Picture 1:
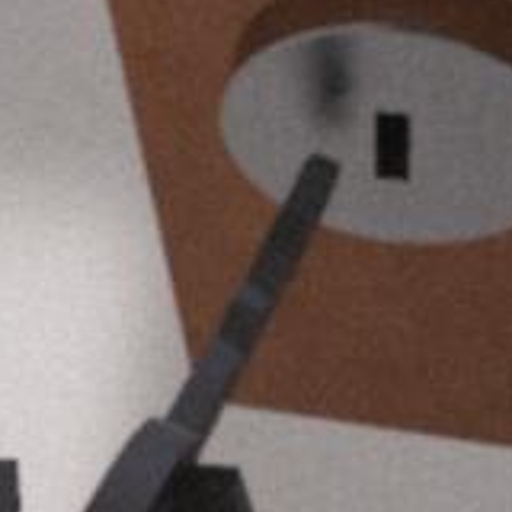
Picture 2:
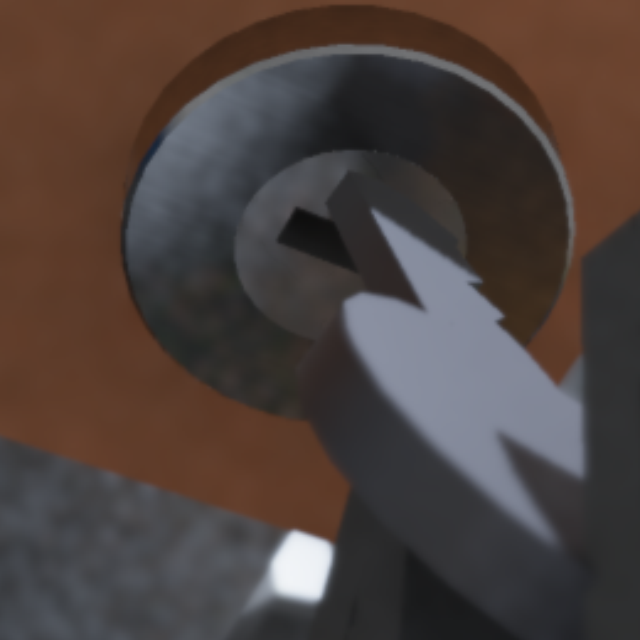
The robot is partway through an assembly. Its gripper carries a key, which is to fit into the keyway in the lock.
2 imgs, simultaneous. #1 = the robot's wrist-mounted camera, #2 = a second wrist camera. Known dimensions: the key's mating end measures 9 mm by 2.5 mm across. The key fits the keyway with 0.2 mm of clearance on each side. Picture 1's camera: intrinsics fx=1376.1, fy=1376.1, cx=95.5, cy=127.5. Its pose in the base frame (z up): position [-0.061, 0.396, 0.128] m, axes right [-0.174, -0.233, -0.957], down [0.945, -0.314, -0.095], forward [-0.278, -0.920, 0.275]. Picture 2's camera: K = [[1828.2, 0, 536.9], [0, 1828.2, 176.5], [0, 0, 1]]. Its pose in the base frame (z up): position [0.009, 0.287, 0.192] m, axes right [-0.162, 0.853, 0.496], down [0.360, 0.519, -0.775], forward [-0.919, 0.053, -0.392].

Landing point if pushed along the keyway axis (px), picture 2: [384, 187]
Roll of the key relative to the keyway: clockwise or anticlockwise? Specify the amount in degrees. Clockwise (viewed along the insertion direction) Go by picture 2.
Clockwise, 10.0 degrees
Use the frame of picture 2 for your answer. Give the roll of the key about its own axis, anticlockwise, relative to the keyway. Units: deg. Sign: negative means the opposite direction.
-10.0
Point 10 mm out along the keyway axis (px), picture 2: [359, 340]
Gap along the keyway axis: 2.5 mm
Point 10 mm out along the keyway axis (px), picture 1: [377, 247]
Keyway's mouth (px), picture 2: [351, 249]
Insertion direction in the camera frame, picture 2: [-0.13, -0.51, 0.85]
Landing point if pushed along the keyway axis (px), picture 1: [331, 142]
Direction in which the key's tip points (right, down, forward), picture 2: [-0.26, -0.30, 0.92]
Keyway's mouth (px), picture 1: [392, 146]
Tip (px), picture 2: [387, 208]
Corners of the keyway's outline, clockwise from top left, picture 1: [374, 109], [411, 113], [409, 181], [374, 178]
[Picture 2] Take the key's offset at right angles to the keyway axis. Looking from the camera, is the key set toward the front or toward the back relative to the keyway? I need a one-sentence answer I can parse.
It is set toward the front.
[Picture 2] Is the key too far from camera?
No
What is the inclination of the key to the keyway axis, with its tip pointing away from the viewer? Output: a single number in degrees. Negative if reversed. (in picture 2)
12.2
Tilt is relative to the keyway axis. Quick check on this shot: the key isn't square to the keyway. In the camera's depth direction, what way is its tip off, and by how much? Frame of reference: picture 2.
Away from the camera, 12.2°
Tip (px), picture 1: [326, 165]
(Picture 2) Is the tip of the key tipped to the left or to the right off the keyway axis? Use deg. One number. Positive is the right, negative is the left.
-8.1
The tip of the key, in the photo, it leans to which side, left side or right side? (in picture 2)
left
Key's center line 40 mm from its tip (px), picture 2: [562, 509]
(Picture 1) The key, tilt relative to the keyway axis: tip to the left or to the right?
Right
